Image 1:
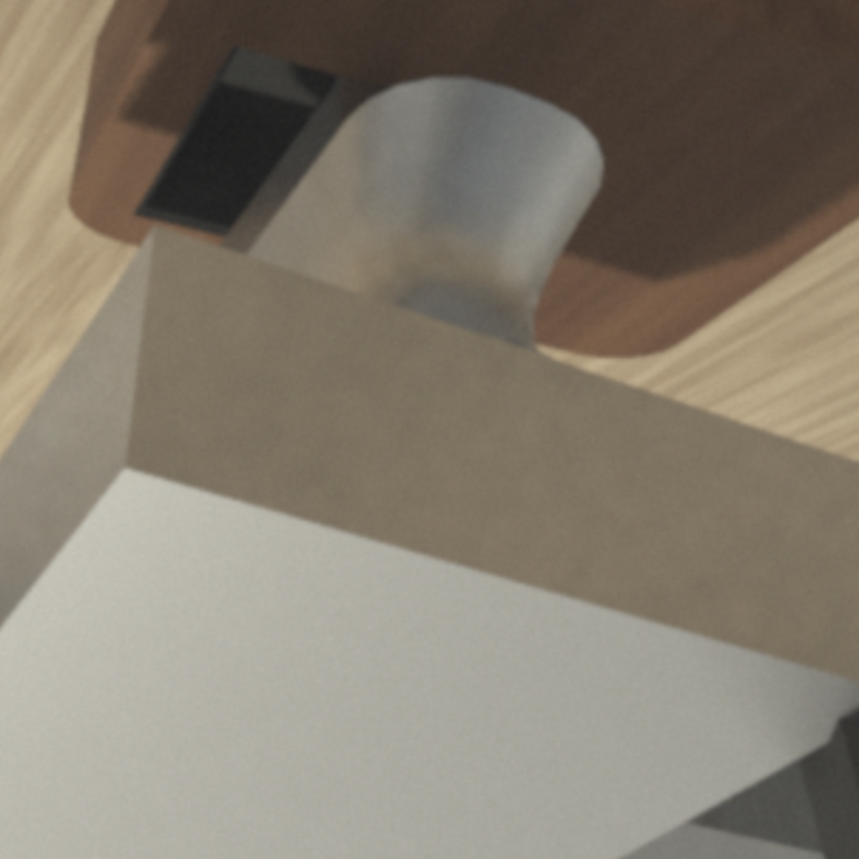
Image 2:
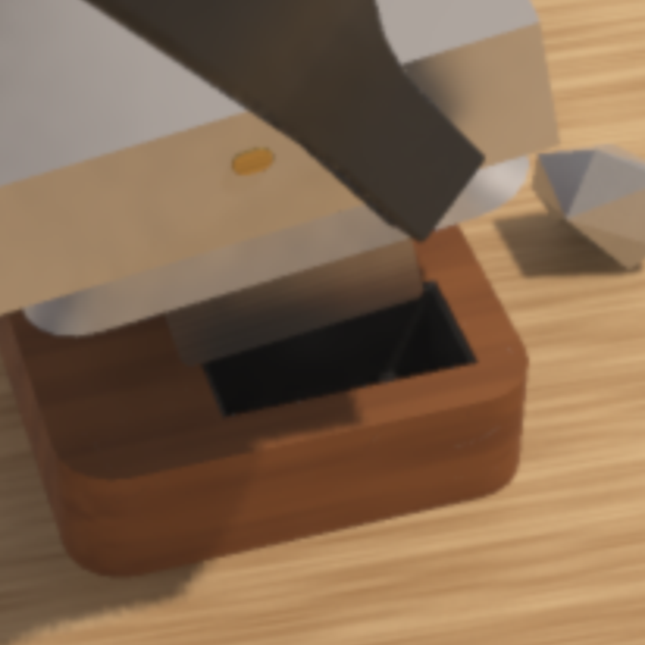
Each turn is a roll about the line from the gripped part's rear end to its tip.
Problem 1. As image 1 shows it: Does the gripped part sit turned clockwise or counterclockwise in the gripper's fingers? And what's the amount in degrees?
clockwise, 29°
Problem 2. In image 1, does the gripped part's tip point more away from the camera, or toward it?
away
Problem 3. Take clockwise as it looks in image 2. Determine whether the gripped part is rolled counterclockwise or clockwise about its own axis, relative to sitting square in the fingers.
clockwise
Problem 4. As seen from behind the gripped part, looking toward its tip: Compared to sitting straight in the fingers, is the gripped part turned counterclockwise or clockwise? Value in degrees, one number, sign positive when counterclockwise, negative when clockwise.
-29
